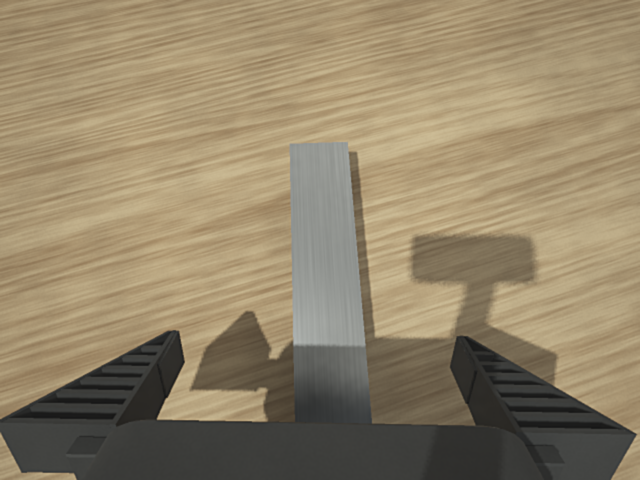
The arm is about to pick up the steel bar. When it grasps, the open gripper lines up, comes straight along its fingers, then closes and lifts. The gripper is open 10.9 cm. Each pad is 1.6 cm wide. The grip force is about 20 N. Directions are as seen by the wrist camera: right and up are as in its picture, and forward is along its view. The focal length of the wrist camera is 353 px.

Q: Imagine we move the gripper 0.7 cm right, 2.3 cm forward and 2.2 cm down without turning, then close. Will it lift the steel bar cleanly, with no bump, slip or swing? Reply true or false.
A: false

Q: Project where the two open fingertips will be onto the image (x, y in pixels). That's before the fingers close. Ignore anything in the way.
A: (216, 379) and (449, 384)

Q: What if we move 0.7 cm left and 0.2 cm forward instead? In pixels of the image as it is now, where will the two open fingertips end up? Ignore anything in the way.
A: (168, 344) and (434, 349)

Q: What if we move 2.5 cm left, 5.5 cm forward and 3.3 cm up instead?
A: (176, 257) and (371, 261)
